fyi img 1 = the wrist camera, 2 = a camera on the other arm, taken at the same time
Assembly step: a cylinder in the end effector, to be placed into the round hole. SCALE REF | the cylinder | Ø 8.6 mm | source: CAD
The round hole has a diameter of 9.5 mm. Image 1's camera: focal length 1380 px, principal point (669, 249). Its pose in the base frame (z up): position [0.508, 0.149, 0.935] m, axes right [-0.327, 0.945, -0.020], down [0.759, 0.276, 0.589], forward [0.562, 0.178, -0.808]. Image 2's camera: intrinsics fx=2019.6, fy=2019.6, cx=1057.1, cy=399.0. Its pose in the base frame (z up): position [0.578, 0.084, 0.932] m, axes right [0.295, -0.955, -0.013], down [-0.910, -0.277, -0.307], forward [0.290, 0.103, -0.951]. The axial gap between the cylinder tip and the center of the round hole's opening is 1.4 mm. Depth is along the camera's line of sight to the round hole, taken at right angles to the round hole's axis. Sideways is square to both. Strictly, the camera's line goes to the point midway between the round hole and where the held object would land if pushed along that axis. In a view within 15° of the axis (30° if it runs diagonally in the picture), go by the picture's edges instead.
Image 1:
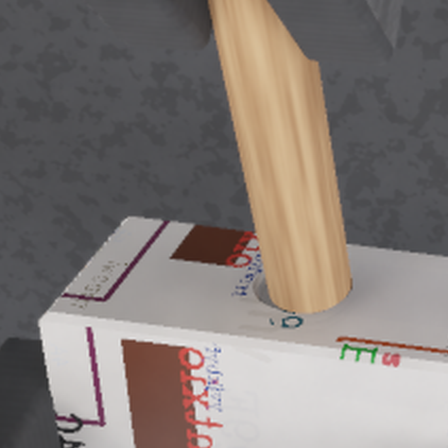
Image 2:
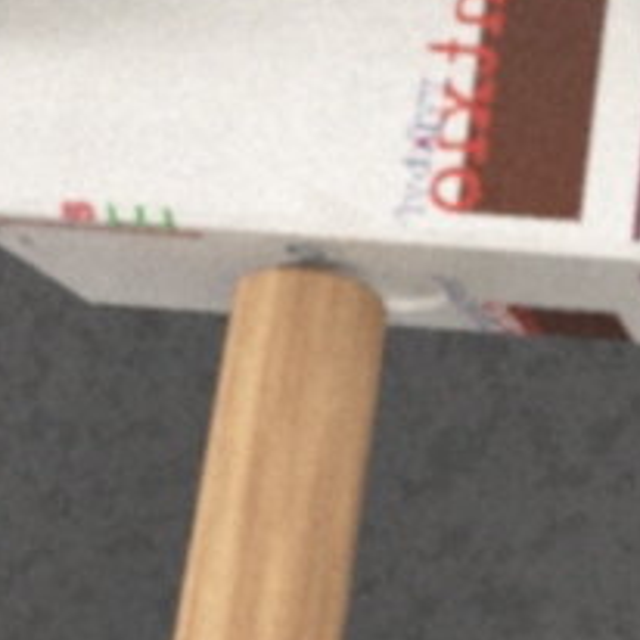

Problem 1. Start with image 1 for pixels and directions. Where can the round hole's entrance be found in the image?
(303, 284)

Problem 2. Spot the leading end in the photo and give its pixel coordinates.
(311, 289)

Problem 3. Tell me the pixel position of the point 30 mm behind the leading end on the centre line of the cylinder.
(267, 46)

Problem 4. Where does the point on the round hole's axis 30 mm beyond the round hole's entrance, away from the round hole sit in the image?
(291, 24)

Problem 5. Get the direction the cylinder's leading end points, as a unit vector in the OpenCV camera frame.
[-0.03, 0.76, 0.65]

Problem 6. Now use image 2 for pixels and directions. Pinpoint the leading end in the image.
(313, 294)

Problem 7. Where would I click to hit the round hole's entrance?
(359, 286)

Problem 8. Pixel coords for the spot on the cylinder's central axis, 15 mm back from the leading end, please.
(276, 534)

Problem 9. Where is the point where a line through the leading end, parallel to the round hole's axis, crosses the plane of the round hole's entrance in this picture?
(317, 272)

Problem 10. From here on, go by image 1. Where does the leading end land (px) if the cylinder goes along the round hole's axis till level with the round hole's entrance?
(311, 300)

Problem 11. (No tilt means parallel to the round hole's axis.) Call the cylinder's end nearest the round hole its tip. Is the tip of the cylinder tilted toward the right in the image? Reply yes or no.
yes

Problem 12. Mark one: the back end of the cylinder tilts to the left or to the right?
left

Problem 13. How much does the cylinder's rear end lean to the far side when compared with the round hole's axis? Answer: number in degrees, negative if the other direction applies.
-8

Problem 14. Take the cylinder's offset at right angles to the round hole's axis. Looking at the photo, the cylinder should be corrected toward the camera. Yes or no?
No

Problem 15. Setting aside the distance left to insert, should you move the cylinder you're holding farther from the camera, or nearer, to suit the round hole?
Farther

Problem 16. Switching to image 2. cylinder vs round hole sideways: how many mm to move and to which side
2.5 mm, right

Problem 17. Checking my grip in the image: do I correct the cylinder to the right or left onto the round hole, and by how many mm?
Right, 2.5 mm
